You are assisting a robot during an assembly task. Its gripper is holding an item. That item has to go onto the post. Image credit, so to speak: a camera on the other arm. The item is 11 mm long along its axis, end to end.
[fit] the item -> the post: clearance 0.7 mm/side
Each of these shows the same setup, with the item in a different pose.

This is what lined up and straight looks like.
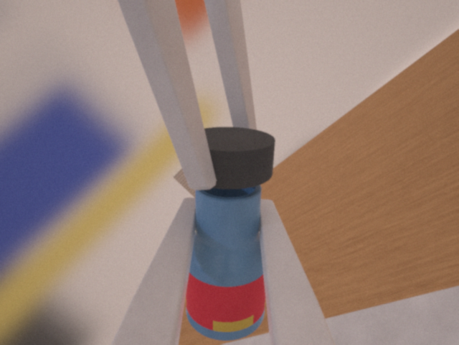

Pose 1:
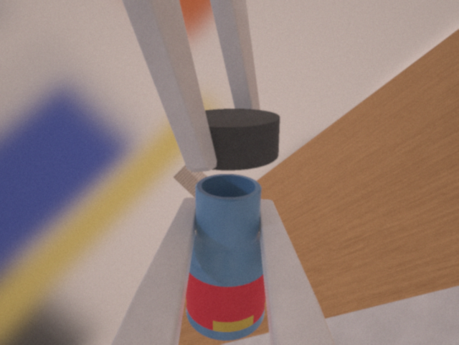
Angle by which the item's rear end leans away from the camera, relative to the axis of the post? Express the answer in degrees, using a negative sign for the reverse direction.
1

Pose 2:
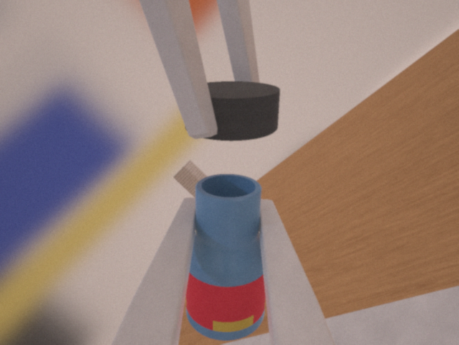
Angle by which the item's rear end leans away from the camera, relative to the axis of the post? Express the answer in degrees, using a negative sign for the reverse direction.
-3

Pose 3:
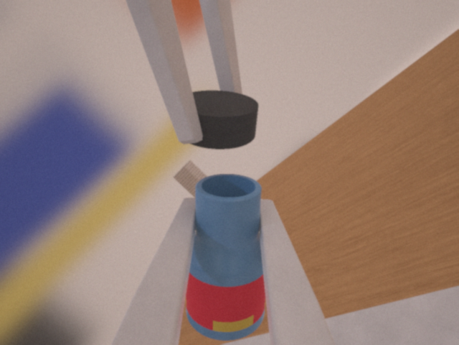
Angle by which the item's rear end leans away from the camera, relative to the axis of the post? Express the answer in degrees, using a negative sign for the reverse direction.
-9

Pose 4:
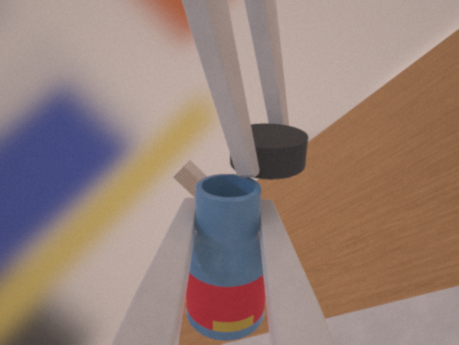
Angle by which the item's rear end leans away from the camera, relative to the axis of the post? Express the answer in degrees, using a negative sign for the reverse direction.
-4

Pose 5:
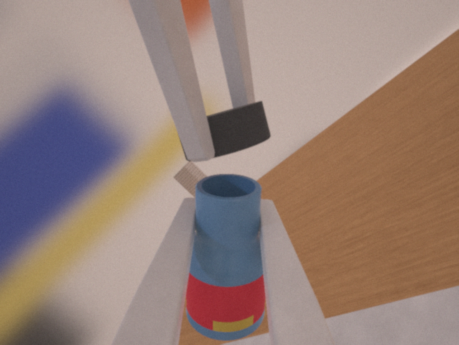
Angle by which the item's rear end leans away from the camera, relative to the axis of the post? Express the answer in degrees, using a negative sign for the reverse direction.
9

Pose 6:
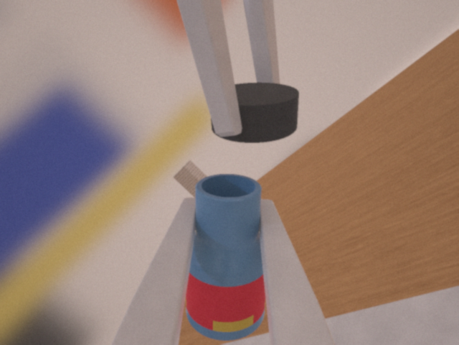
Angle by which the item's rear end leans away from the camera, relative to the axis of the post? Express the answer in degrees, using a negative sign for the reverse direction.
-7

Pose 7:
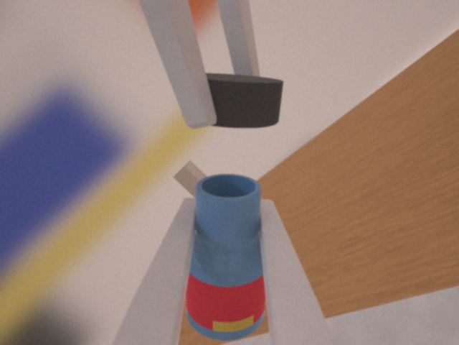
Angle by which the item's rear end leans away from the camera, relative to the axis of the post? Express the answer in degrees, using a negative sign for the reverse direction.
1
